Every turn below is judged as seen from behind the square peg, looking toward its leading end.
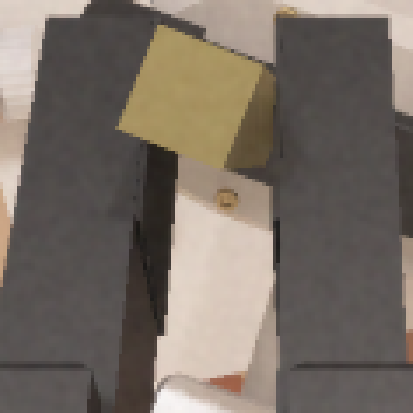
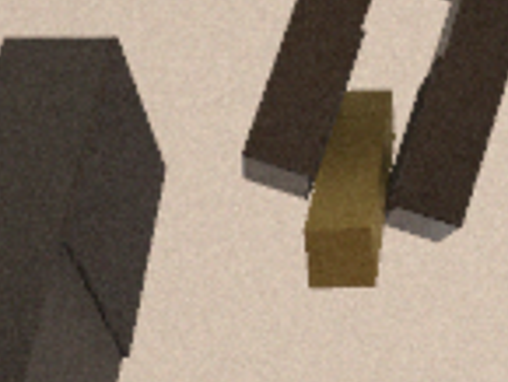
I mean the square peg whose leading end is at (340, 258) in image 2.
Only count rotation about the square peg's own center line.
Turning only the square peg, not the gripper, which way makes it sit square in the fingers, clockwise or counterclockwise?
counterclockwise
